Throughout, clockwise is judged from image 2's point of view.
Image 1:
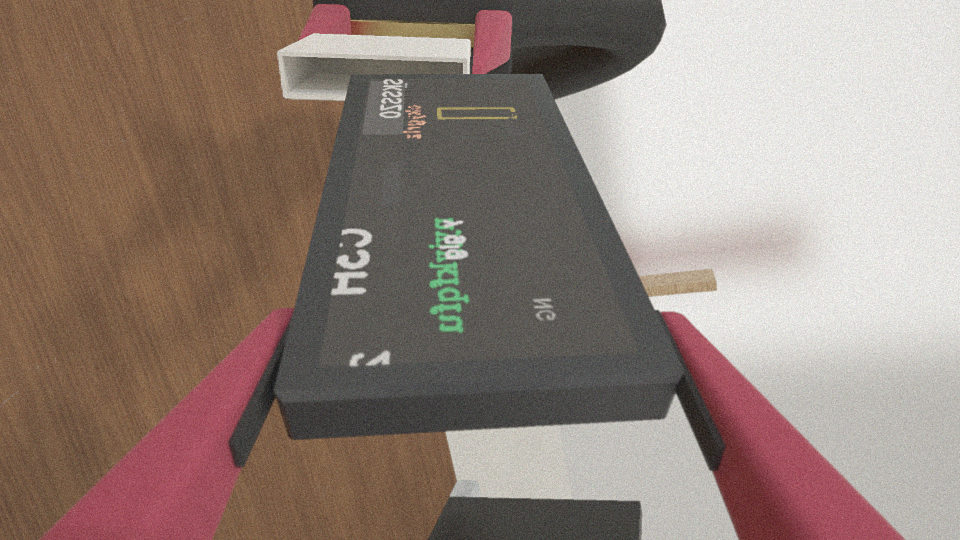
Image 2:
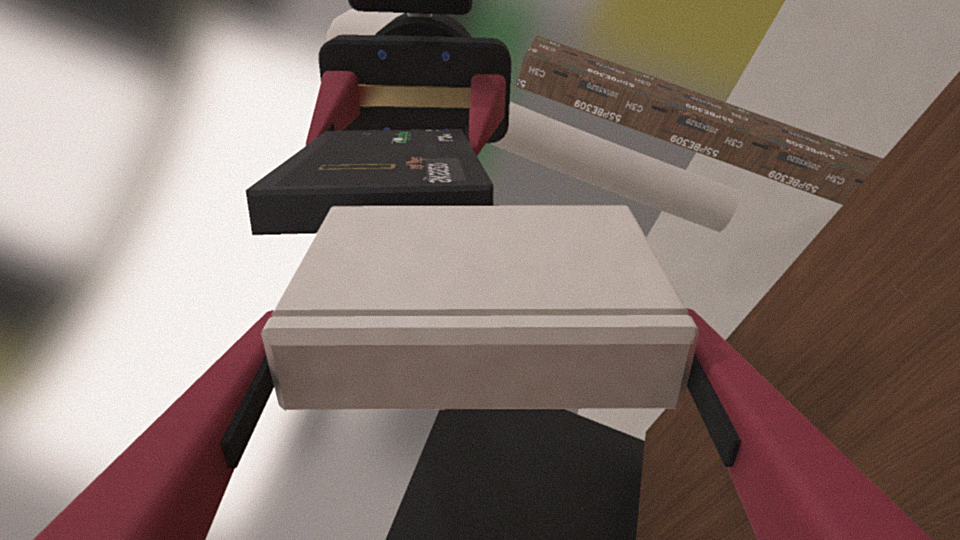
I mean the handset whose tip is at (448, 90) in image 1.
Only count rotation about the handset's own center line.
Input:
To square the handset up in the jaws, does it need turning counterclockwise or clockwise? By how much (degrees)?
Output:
Clockwise, 1 deg

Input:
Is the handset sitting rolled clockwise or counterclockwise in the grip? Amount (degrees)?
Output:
Counterclockwise, 1 deg
